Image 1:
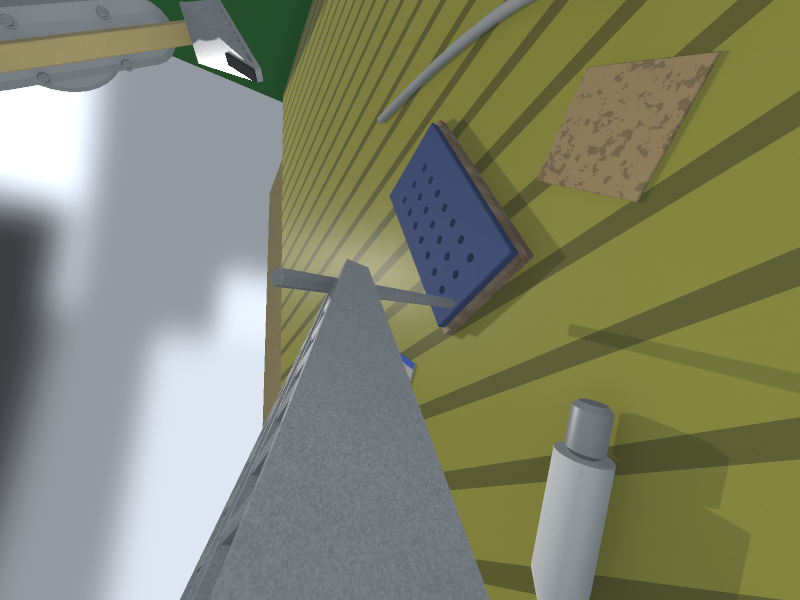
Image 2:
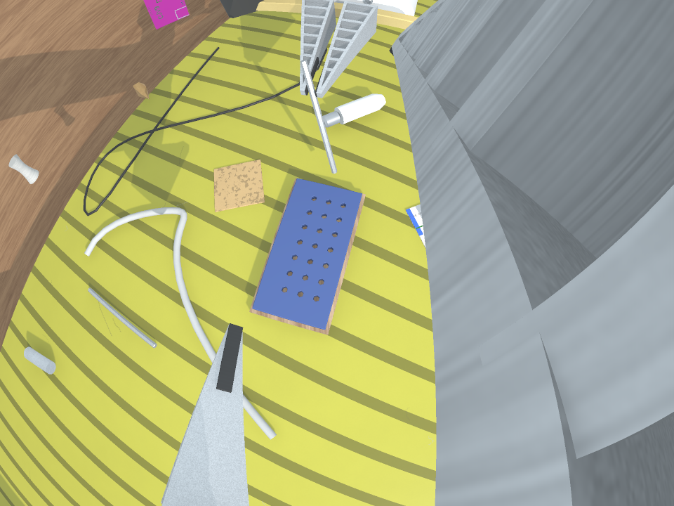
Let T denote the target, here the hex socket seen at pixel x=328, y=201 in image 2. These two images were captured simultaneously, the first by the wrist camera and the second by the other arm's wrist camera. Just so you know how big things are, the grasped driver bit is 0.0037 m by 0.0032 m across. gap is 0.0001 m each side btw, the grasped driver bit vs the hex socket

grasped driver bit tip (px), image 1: (451, 303)
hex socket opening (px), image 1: (455, 274)
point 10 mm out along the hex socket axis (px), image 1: (436, 270)
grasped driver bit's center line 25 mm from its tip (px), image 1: (418, 298)
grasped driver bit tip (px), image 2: (334, 172)
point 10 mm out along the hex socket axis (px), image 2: (328, 194)
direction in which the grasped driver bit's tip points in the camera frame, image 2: [0.21, 0.63, 0.74]
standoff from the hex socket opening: 10.0 mm
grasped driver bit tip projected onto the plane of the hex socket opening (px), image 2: (334, 180)
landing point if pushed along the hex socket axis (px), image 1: (471, 306)
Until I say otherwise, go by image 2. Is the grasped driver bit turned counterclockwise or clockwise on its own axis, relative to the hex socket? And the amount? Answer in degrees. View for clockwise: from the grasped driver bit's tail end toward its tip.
Unclear from this view: somewhere between 18° clockwise and 18° counterclockwise. A closer look or another angle would help.
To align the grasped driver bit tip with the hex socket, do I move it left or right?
left
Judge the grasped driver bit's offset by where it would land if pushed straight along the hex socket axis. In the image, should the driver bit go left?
Yes
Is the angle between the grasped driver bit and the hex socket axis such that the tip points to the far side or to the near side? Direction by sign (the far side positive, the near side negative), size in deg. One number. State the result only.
-23
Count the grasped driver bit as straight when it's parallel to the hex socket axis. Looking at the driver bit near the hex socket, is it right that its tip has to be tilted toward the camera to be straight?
No
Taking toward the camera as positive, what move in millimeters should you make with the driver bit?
16.7 mm
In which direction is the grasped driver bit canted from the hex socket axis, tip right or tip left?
right
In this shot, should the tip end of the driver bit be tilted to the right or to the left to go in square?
It should be tilted to the left.
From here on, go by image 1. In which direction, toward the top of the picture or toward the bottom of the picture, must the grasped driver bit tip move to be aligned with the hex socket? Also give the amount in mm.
11.4 mm up
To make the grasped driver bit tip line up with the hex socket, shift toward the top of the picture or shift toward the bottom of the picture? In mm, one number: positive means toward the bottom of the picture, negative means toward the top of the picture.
-11.4
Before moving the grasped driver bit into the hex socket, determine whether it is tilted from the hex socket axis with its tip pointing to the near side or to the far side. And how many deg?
26° to the far side
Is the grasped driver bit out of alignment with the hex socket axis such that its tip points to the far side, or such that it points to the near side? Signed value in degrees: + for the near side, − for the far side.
-26
